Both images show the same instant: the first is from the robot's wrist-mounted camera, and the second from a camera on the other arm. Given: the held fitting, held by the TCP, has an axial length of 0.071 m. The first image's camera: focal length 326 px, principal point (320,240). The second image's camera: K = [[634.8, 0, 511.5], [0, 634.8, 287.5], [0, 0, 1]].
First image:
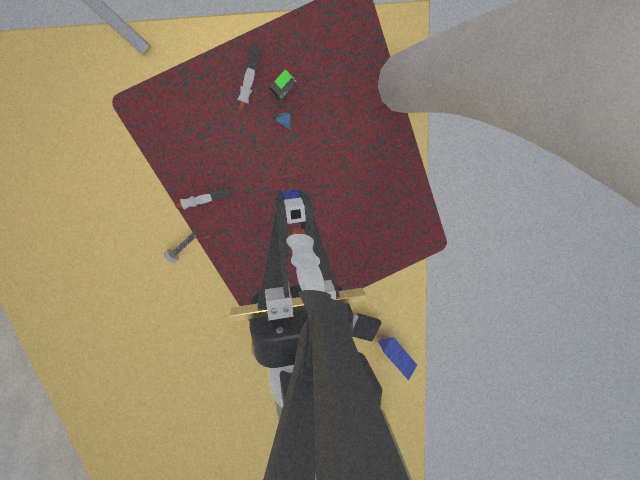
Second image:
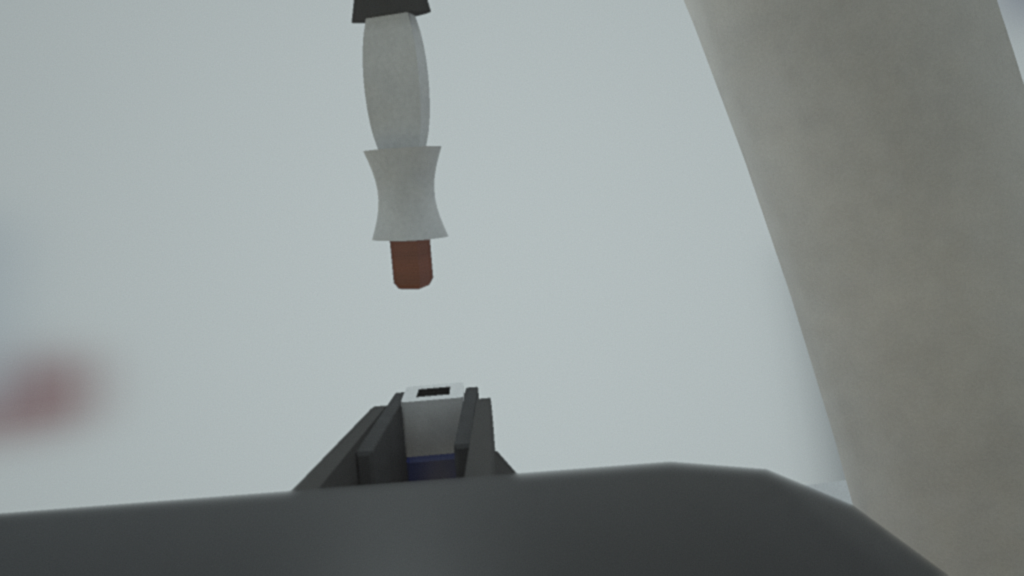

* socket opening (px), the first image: (295,214)
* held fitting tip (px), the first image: (297,231)
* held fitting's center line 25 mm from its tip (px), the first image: (305,261)
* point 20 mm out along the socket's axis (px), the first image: (301,231)
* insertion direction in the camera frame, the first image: [-0.21, -0.52, 0.83]
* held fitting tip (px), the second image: (414,287)
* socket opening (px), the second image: (433,391)
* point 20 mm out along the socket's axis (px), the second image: (424,284)
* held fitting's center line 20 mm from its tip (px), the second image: (404,175)
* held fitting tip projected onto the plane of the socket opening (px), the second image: (423,392)
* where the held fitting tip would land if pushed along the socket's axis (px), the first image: (292,214)
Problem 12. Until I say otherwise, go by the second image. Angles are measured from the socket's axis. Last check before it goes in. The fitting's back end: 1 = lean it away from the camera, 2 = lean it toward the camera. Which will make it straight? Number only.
1
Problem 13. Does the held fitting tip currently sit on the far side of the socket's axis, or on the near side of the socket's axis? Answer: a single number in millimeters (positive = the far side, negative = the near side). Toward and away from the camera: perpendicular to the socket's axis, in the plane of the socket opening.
0.3
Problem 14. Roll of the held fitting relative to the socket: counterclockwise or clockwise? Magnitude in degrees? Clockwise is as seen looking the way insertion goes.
23° clockwise
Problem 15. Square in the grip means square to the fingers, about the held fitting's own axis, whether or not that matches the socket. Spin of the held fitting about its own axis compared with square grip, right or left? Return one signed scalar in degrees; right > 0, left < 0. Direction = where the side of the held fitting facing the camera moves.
4
